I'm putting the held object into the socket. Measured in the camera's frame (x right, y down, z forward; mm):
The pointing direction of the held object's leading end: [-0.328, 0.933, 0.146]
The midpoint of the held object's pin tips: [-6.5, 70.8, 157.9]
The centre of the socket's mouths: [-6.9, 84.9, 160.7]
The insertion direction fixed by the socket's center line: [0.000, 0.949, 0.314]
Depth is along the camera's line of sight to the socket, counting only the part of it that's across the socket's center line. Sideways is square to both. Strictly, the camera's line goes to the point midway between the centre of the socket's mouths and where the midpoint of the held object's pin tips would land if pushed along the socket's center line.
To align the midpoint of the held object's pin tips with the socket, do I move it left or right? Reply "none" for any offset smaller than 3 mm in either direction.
none
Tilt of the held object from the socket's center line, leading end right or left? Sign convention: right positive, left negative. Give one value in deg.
-20
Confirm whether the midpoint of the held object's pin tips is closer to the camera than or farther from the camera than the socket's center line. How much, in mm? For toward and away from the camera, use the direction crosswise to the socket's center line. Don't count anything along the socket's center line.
Farther, 1.7 mm
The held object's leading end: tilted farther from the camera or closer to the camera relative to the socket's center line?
Closer
